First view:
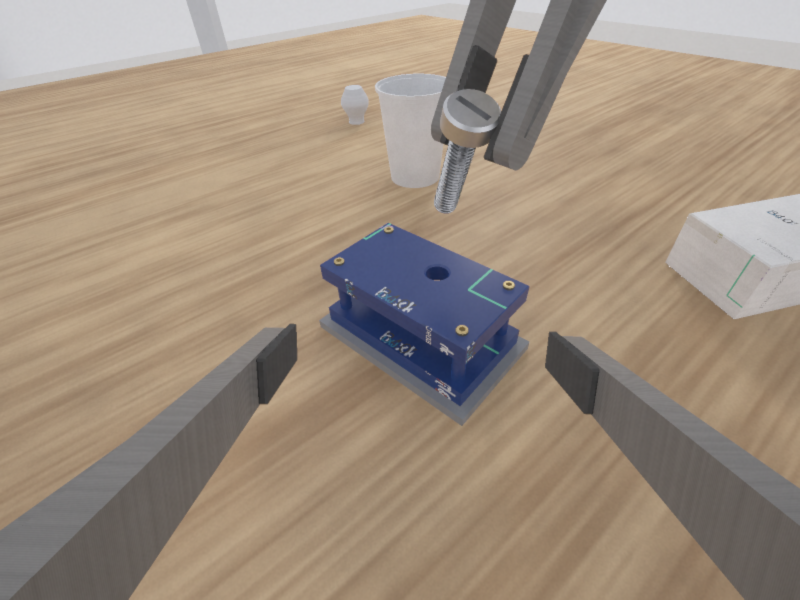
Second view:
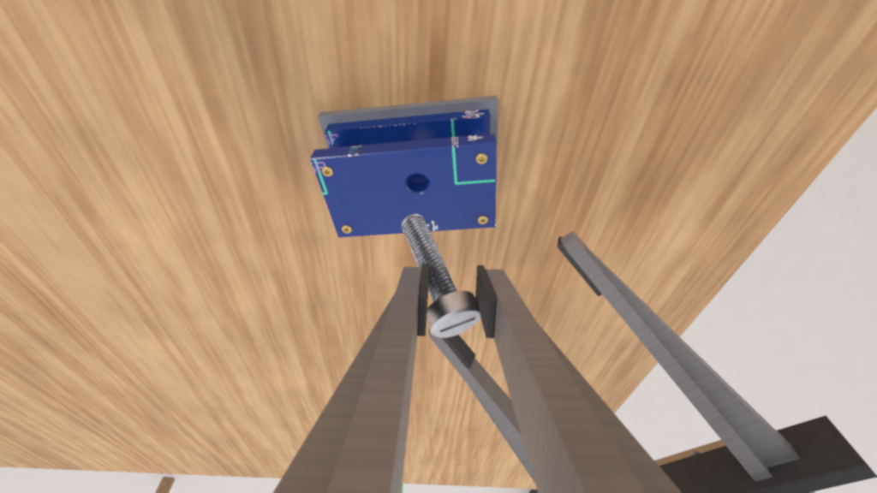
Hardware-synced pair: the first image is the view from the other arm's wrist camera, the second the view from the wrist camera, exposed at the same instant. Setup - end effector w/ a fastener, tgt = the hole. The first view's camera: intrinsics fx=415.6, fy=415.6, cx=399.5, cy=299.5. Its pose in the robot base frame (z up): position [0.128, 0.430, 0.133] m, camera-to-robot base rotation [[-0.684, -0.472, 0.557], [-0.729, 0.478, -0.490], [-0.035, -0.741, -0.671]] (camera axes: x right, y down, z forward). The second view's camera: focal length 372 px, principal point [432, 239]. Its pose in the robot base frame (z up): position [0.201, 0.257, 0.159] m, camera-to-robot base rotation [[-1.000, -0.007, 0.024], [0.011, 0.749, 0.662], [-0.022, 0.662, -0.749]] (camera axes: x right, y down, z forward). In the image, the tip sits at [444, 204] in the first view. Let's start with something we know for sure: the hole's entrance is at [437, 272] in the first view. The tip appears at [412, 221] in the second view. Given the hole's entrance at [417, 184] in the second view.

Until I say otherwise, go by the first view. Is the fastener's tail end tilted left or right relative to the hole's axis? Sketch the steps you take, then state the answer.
Tip at [444, 204]
30 mm back along its center line: [465, 135]
If it were straight, that would be at [448, 112]
The difference has a component of 16.5 px right
At about 3.57 px/mm, that's 16.5 / 3.57 = 4.6 mm
Its tail end leans asin(4.6 / 30) = 9° that way, so its tip points left
=> Right
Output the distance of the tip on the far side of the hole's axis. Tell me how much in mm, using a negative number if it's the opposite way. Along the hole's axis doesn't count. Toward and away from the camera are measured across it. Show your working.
The first view: tip at [444, 204], hole at [437, 272]
The second view: tip at [412, 221], hole at [417, 184]
Let g be the gap along the axis, d the offset away from the first view's camera, and s the offset to the right in the first view
s ≈ 1.8 mm
In the first view it looks 22.8 mm out along the axis: 0.78 g + 0.62 d = 22.8
In the second view it looks 12.5 mm out along the axis: 0.55 g - 0.56 d - 0.62 s = 12.5
Solving: g = 27.3 mm, d = 2.5 mm
=> 2.5
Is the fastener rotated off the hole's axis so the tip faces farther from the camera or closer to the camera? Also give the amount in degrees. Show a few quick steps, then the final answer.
If it were straight, the fastener would be seen about 61° from end-on
It's seen about 39° from end-on
Its tail end leans 61 - 39 = 22° closer to the camera, so its tip points farther from the camera
=> Farther, 22°
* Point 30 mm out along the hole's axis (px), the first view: [439, 200]
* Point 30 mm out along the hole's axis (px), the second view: [412, 233]
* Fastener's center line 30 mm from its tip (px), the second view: [445, 296]
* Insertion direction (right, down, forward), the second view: [0.02, -0.66, 0.75]
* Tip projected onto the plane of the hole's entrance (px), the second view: [416, 177]
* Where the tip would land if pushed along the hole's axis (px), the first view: [442, 268]
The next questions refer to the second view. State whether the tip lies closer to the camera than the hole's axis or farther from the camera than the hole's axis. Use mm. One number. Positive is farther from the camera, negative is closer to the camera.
-2.9
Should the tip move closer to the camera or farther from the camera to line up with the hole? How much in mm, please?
Farther, 2.9 mm
